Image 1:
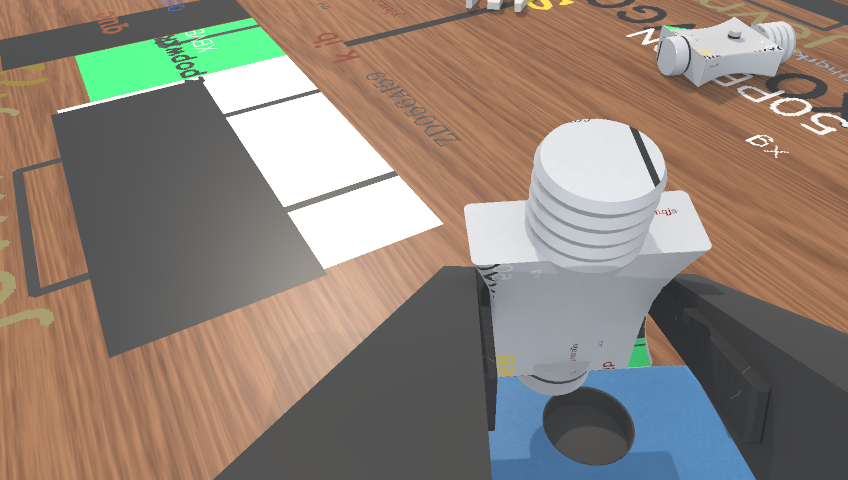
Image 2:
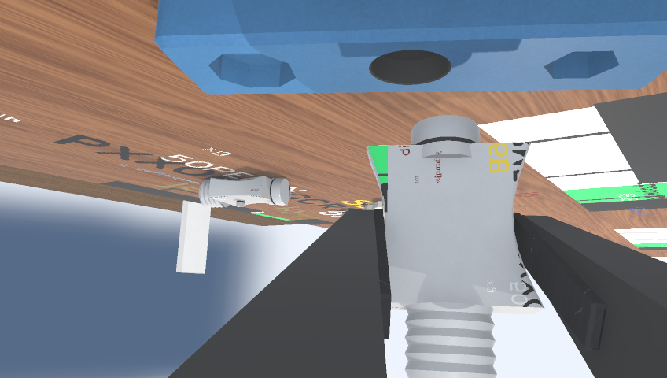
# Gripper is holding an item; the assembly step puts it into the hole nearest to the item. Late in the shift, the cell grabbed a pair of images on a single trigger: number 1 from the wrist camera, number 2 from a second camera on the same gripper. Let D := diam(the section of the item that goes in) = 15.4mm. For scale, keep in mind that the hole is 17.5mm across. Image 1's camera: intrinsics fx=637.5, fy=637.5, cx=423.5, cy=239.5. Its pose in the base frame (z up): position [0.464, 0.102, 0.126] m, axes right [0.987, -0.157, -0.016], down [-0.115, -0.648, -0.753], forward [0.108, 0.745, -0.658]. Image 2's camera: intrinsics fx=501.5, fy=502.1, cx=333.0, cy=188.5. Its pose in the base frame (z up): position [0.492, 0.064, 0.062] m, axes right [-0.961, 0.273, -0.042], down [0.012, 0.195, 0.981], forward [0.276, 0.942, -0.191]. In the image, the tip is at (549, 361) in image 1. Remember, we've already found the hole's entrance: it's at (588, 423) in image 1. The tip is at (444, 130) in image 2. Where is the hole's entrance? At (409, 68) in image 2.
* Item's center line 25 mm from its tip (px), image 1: (568, 285)
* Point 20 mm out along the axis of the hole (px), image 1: (605, 361)
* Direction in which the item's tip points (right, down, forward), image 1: [0.02, 0.65, 0.76]
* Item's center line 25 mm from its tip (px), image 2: (447, 236)
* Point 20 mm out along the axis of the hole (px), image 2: (408, 155)
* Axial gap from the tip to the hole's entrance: 12.2 mm
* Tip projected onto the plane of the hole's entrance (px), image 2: (444, 79)
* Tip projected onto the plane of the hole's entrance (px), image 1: (542, 398)

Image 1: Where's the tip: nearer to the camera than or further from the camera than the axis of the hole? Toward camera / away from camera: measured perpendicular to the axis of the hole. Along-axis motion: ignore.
Further

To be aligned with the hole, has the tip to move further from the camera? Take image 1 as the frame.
No

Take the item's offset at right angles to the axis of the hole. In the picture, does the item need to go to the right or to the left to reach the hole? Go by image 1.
It needs to go to the right.

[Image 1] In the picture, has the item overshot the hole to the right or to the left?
It has overshot to the left.

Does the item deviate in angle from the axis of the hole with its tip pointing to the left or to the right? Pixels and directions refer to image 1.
Left

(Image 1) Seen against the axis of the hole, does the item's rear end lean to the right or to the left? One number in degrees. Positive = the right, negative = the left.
+3

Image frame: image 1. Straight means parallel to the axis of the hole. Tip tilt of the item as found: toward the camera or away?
As found, the tip is tilted 8° away from the camera.

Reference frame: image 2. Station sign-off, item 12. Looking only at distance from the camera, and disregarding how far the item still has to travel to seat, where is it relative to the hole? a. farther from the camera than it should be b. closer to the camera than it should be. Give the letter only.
a

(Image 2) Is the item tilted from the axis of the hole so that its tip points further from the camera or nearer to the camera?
Further
